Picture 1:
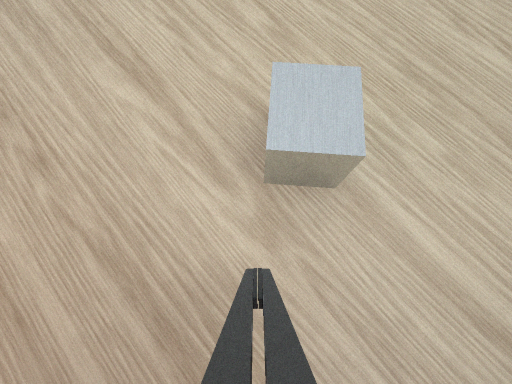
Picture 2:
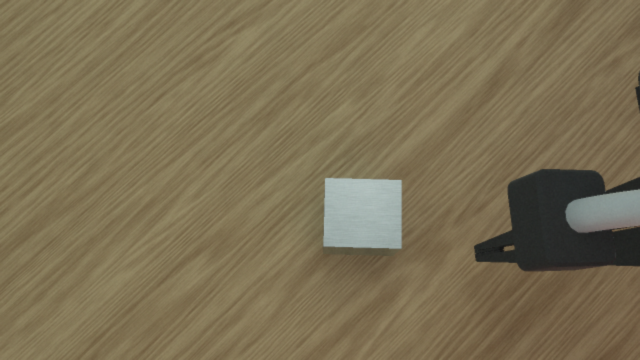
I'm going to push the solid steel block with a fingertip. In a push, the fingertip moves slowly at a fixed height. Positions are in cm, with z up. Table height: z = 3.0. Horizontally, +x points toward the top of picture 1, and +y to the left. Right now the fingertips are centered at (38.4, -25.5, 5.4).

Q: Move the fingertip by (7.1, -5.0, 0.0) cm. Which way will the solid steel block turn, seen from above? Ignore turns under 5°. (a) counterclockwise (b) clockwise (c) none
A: a

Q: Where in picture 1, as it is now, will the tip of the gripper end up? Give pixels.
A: (351, 131)

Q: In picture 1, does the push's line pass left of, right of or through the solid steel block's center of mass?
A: Right of it

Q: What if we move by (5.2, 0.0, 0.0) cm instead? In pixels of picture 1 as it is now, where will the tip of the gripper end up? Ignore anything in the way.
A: (257, 164)

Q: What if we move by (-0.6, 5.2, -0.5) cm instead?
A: (146, 286)
